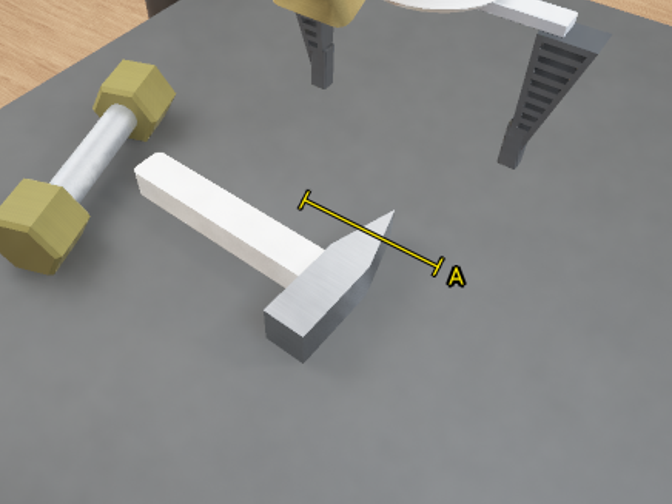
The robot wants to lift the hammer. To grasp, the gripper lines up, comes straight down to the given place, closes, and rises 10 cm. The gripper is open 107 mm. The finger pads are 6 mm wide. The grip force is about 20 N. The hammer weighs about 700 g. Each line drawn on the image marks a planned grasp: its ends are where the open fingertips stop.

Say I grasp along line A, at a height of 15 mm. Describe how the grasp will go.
It swings in the fingers, since they grip too far from its center of mass.
